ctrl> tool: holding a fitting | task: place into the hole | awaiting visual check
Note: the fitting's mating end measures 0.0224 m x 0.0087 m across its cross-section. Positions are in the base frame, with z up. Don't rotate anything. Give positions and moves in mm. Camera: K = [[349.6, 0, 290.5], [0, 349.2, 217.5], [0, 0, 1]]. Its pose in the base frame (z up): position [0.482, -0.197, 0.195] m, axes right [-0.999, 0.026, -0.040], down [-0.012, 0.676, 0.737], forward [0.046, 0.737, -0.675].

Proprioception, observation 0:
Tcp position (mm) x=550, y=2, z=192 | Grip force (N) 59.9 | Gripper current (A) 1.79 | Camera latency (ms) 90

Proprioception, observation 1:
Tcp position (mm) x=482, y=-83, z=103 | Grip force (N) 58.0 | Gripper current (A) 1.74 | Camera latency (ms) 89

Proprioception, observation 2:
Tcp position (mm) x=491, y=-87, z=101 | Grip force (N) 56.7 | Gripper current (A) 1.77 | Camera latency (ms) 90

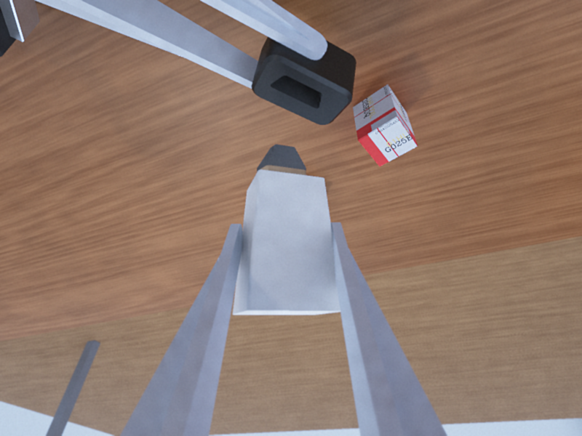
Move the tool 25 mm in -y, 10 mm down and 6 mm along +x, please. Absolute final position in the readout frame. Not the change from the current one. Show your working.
Now at x=491, y=-87, z=101
Move by x=6, y=-25, z=-10
x: 491 + 6 = 497
y: -87 - 25 = -112
z: 101 - 10 = 91
Answer: x=497, y=-112, z=91
